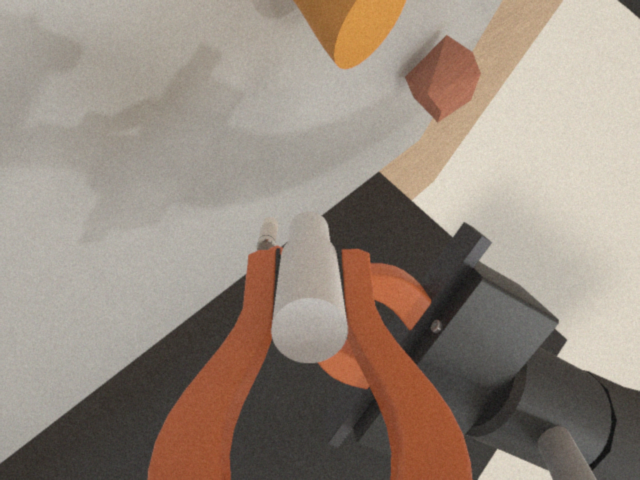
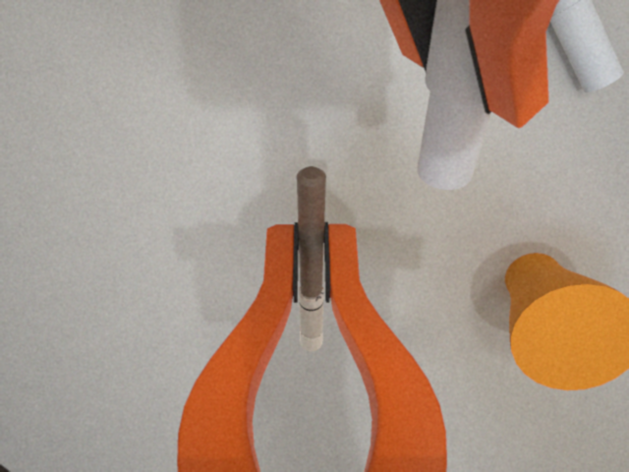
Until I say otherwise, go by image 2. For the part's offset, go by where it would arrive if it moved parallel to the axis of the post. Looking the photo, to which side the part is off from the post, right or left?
Right
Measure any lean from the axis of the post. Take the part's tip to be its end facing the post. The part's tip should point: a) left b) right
a
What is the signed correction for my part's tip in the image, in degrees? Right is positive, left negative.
-3°
